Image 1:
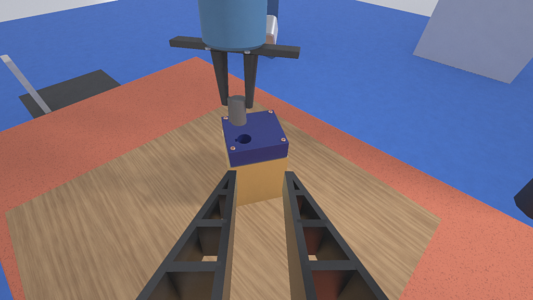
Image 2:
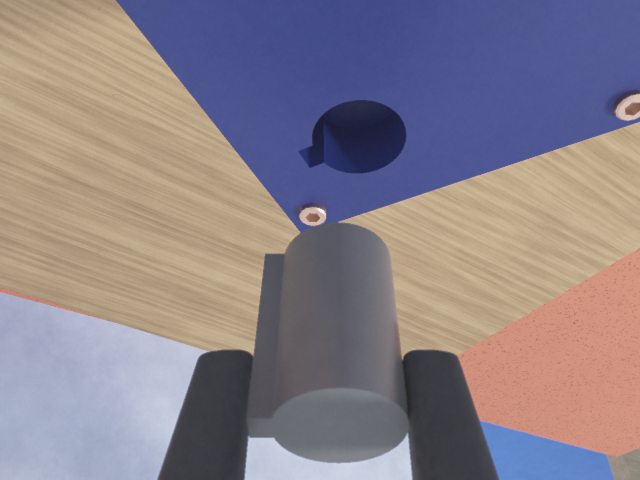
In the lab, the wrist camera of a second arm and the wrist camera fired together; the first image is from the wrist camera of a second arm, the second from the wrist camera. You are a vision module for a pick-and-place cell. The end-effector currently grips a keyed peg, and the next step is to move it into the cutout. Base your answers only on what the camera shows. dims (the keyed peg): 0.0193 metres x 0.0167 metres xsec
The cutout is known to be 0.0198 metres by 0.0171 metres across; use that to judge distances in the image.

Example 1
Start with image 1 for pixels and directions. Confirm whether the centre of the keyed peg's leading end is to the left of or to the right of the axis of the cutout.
Left
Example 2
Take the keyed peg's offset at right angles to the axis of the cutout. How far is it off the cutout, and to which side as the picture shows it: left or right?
5.0 mm to the left
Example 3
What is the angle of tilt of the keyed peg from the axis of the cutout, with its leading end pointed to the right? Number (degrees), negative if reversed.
-2
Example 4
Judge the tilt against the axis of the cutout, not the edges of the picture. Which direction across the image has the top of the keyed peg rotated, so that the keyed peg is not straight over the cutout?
Right
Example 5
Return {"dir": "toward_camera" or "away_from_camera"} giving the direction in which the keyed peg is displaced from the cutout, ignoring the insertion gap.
{"dir": "toward_camera"}
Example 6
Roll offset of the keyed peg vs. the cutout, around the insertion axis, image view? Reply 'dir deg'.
cw 26
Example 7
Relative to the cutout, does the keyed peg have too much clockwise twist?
Yes.
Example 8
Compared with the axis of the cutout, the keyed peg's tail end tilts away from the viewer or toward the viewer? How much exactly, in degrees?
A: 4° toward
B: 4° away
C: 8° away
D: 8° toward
C
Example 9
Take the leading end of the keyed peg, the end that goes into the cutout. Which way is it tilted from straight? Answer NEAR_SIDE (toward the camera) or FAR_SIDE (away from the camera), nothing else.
NEAR_SIDE
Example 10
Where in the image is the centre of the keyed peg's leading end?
[238, 122]
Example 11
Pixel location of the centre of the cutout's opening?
[244, 138]
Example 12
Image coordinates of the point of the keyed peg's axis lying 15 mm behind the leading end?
[238, 110]
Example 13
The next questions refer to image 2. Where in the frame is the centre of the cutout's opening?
[359, 139]
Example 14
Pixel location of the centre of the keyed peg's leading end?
[337, 263]
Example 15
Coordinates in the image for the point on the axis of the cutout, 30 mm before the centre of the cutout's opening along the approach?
[368, 271]
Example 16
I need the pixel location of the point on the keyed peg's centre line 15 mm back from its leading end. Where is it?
[338, 339]
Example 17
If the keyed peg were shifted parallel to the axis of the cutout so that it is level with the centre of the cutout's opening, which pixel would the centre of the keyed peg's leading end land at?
[333, 148]
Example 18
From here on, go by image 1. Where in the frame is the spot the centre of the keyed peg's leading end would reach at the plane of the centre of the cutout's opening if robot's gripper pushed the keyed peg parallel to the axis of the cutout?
[240, 139]
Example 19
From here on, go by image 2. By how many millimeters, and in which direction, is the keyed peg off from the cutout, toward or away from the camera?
1.9 mm away from the camera
